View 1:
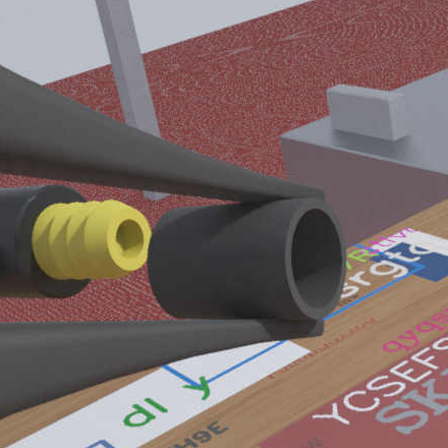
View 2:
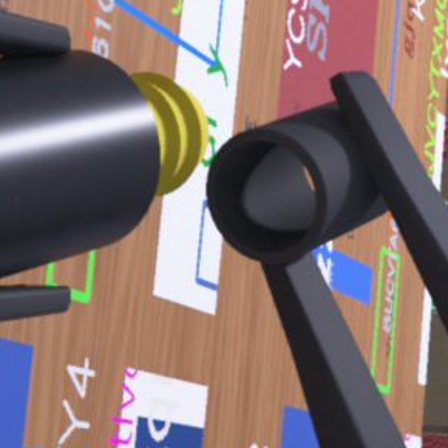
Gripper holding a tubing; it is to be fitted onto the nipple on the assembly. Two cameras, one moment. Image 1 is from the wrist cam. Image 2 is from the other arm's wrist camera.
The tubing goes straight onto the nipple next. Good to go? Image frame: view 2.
Not yet. Swing the tubing's back end 3° down in the image, pivoting on its leading end. Move the tubing 11.8 mm up in the image and 2.4 mm toward the camera. Then push it straight on.
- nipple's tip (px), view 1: (130, 239)
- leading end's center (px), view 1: (182, 263)
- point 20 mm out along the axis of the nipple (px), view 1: (209, 236)
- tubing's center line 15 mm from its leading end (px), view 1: (254, 260)
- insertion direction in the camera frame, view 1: [-0.84, 0.01, 0.55]
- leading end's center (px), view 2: (263, 197)
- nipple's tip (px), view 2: (168, 130)
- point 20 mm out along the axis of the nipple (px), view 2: (247, 113)
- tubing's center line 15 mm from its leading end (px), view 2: (313, 176)
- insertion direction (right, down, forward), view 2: [-0.59, 0.17, -0.79]
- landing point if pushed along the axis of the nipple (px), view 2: (175, 224)
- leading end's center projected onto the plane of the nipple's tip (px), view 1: (88, 264)
